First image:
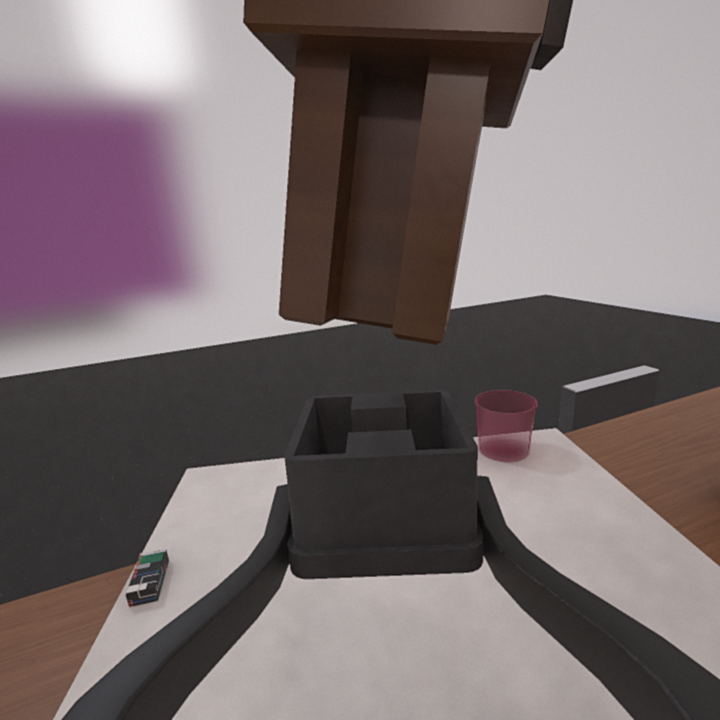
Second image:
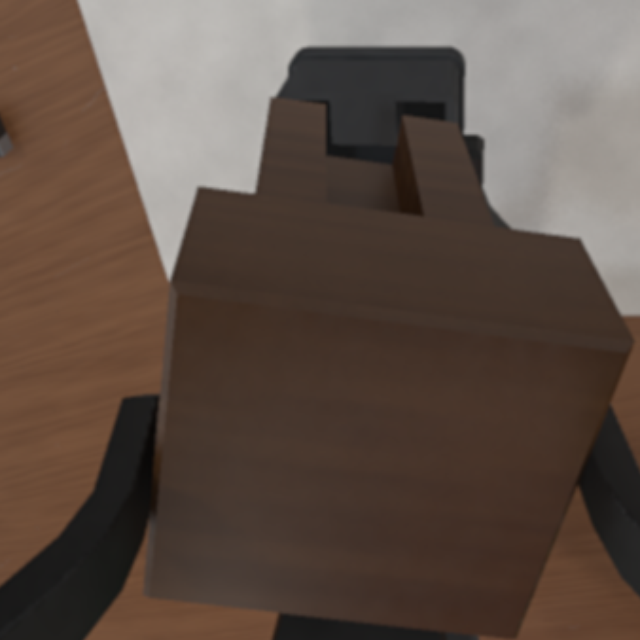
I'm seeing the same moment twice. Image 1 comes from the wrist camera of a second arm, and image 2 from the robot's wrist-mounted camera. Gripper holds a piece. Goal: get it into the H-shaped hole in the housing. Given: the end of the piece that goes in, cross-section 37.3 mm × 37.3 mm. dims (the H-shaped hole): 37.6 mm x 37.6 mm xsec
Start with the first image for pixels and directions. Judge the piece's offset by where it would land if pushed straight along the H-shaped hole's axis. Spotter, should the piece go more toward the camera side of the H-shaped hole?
Yes

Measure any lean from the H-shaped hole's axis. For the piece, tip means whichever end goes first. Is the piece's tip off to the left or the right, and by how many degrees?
The left, 10°

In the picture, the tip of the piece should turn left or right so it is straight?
right
